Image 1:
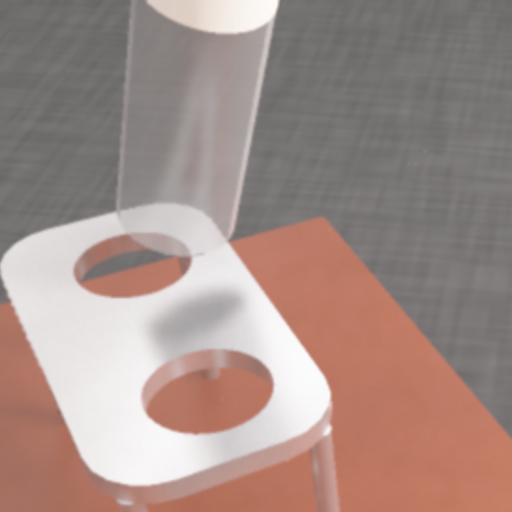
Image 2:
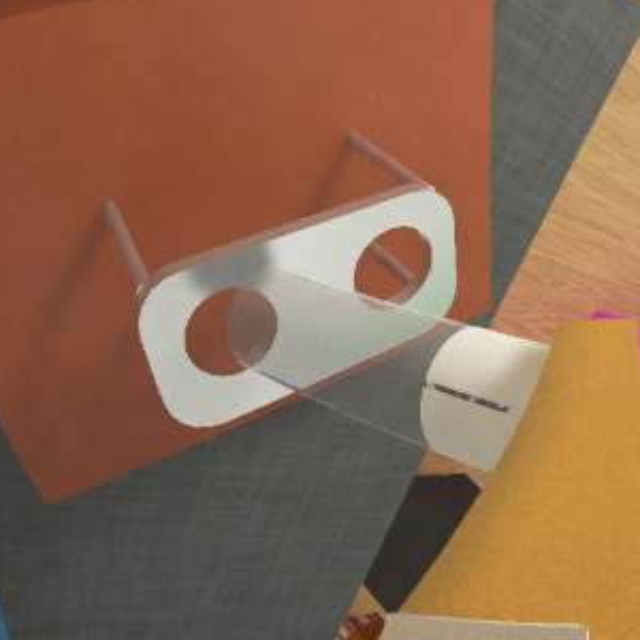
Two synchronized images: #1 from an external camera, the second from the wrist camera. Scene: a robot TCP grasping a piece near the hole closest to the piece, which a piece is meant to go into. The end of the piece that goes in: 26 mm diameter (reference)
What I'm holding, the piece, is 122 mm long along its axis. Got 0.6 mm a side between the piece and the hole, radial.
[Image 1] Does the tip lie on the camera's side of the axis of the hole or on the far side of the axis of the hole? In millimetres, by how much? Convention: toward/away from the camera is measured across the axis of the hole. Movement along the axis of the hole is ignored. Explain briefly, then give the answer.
Image 1: tip at (176, 216), hole at (133, 263)
Image 2: tip at (266, 318), hole at (231, 333)
Let g be the gap along the axis, d the offset away from image 1's camera, and s the offset to the right in image 1
s ≈ 11.7 mm
In image 1 it looks 8.7 mm out along the axis: 0.84 g + 0.54 d - 0.01 s = 8.7
In image 2 it looks 9.2 mm across the axis (right is positive): -0.89 d + 0.45 s = 9.2
Solving: g = 13.3 mm, d = -4.4 mm
Final answer: camera's side, 4.4 mm
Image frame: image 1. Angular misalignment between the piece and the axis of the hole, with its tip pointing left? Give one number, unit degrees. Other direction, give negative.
13
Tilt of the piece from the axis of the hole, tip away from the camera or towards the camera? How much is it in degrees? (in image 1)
away, 16°
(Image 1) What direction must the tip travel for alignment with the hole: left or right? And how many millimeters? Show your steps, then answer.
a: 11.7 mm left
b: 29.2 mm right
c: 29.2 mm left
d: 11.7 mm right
Tip at (176, 216), hole at (133, 263)
Gap along the axis ≈ 13.4 mm
Pushed straight in, it lands at (186, 266)
Its miss has a component of 51.2 px right
Scale that way ≈ 4.39 px/mm
Offset = 51.2 / 4.39 = 11.7 mm
Final answer: a
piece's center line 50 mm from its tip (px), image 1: (200, 33)
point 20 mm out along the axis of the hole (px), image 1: (115, 189)
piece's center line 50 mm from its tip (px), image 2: (421, 377)
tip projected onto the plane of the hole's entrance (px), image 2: (246, 291)
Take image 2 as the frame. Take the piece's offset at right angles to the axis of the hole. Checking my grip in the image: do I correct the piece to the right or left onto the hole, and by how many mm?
Left, 9.5 mm
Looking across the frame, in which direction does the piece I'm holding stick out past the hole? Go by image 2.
To the right.
